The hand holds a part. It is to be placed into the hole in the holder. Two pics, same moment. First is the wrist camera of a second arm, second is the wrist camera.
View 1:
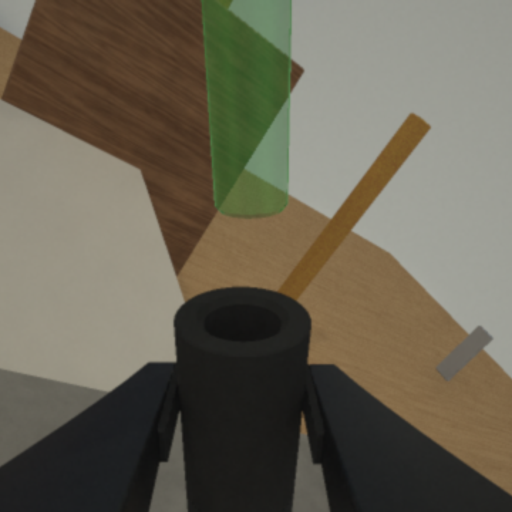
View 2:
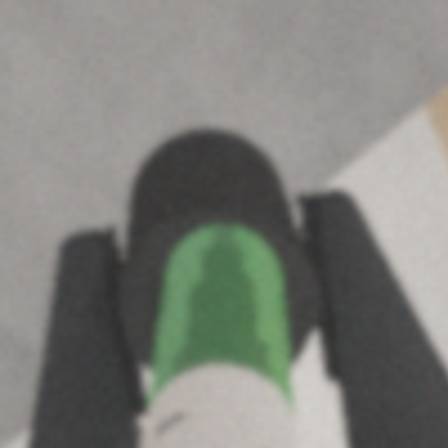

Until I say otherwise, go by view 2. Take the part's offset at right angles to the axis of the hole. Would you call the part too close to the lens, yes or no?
Yes

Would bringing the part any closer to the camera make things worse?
Yes

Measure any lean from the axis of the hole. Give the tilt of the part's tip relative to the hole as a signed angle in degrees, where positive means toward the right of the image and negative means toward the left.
+2.6°

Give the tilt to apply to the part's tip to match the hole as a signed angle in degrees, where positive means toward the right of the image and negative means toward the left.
-2.6°

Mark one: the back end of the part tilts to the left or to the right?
left
